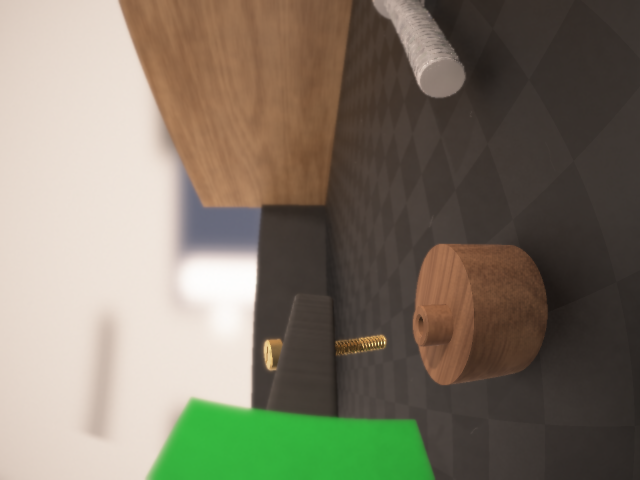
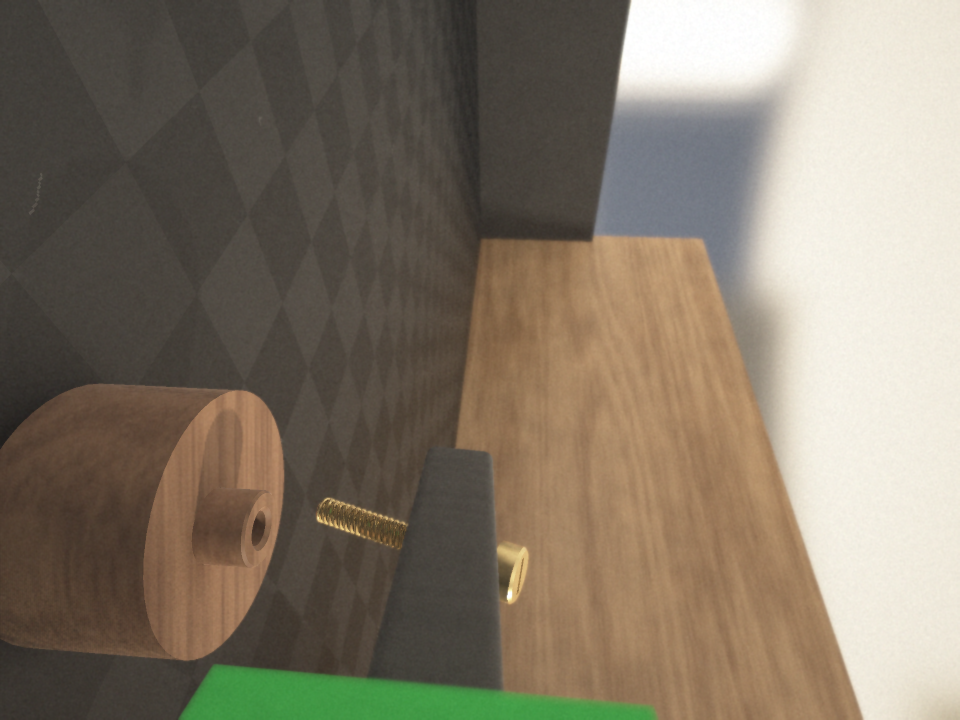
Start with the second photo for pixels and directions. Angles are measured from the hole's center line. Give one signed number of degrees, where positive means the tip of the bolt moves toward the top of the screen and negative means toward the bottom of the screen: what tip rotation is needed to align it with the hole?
-13

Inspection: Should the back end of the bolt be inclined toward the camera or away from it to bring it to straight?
The back end should be inclined 14° away from the camera.

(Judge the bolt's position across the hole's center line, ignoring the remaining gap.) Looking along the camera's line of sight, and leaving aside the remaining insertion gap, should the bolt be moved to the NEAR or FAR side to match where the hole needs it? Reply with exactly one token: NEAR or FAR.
FAR

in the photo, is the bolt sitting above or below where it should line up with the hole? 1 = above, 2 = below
1

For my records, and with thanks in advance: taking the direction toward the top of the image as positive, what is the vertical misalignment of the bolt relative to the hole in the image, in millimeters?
+3 mm
